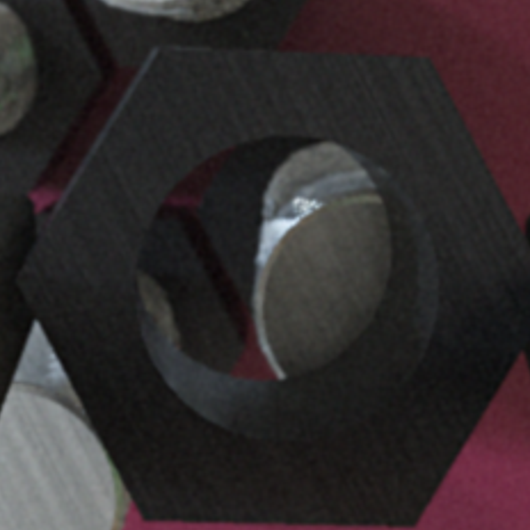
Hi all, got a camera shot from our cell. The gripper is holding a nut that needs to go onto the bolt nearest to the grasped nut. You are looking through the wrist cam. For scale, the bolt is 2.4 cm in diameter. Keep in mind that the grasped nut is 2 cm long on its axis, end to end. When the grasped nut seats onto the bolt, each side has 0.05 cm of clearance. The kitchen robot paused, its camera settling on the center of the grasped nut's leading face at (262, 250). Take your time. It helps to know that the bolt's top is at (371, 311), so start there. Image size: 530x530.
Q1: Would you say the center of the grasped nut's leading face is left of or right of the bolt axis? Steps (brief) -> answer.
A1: Leading end at (262, 250), bolt at (371, 311)
Gap along the axis ≈ 5.9 mm
Pushed straight on, it lands at (263, 241)
Its miss has a component of 107.9 px left
Scale that way ≈ 10.03 px/mm
Offset = 107.9 / 10.03 = 10.8 mm
=> left
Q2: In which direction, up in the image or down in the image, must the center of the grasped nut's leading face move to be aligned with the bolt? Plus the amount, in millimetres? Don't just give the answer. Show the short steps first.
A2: Leading end at (262, 250), bolt at (371, 311)
Gap along the axis ≈ 5.9 mm
Pushed straight on, it lands at (263, 241)
Its miss has a component of 68.7 px up in the image
Scale that way ≈ 10.02 px/mm
Offset = 68.7 / 10.02 = 6.9 mm
=> 6.9 mm down
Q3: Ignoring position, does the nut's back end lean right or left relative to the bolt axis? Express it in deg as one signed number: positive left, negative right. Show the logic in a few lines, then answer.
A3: Leading end at (262, 250)
20 mm back along its center line: (287, 287)
If it were straight, that would be at (259, 286)
The difference has a component of 27.3 px right
At about 12.23 px/mm, that's 27.3 / 12.23 = 2.2 mm
Its back end leans asin(2.2 / 20) = 6° that way, so its leading end points left
=> -6
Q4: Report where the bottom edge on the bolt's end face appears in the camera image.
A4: (371, 420)
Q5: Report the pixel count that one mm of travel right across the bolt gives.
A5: 10.1
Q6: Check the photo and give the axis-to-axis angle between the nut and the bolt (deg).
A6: 6
